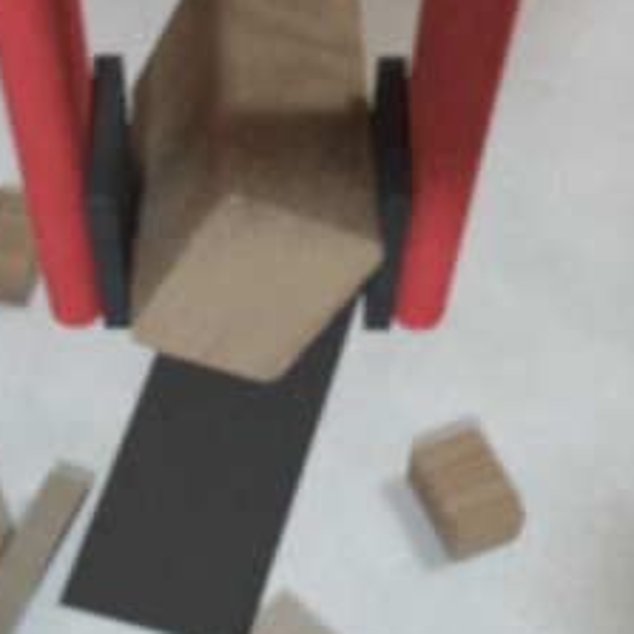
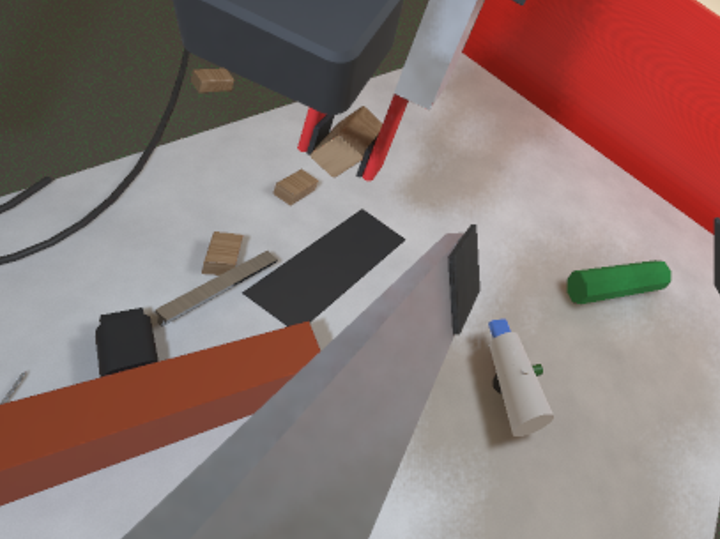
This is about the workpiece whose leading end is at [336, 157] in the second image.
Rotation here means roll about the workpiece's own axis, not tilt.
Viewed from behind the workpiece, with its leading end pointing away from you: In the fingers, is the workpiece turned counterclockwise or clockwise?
counterclockwise
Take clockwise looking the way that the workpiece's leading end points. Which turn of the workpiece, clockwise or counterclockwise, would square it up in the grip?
clockwise
